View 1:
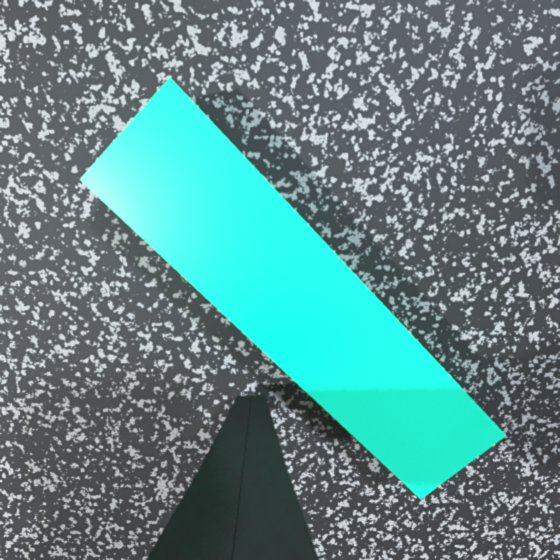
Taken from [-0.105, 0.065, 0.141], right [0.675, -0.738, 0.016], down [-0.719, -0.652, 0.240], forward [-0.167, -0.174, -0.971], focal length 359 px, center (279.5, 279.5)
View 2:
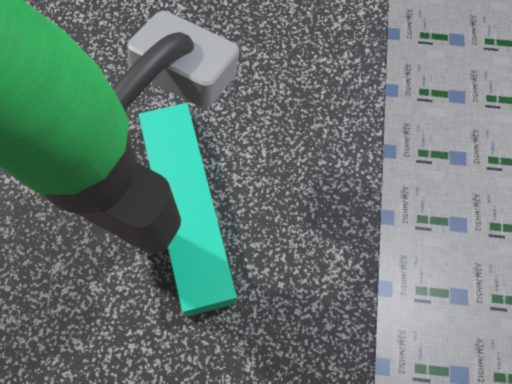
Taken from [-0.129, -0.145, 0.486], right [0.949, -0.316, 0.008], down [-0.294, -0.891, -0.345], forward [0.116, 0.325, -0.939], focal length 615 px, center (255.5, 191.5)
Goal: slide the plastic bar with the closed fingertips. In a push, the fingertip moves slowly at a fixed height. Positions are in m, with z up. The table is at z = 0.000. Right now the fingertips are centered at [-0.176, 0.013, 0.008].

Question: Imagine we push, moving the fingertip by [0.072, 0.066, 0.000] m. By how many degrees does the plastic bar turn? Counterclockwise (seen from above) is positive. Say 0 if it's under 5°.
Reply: -26

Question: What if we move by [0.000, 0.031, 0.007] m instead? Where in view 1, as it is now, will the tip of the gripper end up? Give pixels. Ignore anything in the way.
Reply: [190, 368]

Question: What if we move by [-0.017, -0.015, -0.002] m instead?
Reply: [252, 448]
